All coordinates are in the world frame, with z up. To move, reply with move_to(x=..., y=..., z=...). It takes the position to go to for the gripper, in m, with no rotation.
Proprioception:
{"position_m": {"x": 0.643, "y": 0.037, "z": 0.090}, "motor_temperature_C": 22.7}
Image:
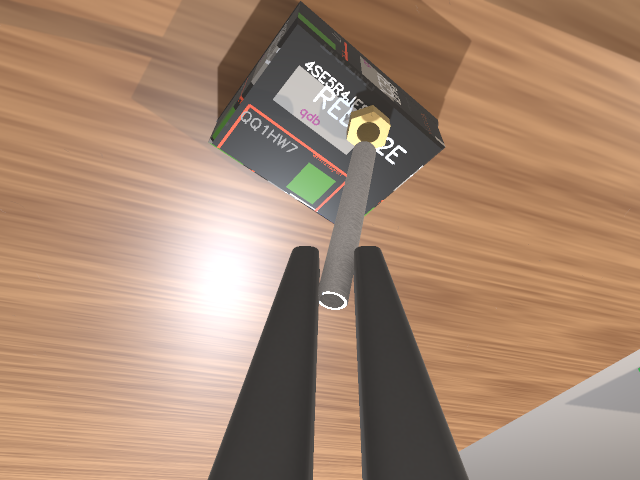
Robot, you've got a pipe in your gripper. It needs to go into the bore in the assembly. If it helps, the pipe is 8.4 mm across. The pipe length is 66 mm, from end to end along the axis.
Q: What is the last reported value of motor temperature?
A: 22.7 C
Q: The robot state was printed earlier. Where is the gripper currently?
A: {"x": 0.643, "y": 0.037, "z": 0.090}
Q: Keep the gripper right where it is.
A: move_to(x=0.643, y=0.037, z=0.090)
